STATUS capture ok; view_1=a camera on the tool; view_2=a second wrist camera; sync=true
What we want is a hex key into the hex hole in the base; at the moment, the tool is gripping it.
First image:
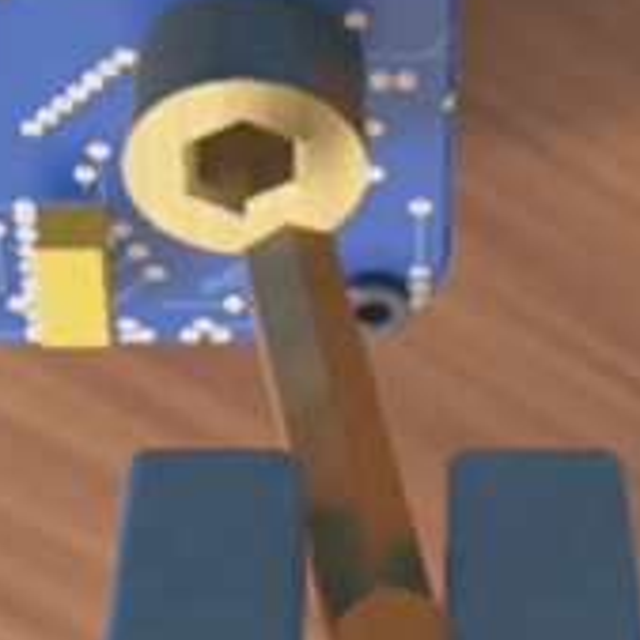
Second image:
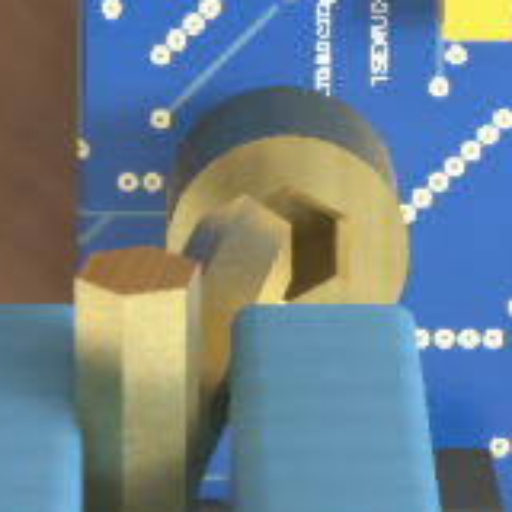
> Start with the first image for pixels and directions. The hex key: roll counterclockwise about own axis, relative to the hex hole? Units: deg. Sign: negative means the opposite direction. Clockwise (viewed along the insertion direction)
0
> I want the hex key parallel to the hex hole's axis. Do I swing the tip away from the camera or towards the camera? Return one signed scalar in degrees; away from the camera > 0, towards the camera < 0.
1
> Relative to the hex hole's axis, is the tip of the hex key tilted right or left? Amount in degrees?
Left, 13°
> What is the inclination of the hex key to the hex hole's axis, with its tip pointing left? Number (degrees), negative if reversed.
13
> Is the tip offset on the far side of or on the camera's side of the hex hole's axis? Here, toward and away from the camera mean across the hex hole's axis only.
Far side
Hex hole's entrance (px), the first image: [244, 169]
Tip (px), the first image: [287, 253]
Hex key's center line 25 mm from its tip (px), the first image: [372, 586]
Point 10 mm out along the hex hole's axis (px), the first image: [238, 287]
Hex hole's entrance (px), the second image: [287, 252]
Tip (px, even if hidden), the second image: [247, 244]
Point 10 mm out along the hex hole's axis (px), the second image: [295, 320]
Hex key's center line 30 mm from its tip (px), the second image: [140, 461]
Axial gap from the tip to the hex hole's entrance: 5 mm
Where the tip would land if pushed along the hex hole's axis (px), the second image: [244, 213]
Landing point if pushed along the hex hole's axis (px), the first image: [289, 197]
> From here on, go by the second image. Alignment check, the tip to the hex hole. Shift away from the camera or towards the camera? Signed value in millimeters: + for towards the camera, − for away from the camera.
-3
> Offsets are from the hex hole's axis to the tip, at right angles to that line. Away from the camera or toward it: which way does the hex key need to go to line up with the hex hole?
away
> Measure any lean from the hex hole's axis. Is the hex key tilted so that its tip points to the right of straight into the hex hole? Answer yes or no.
yes
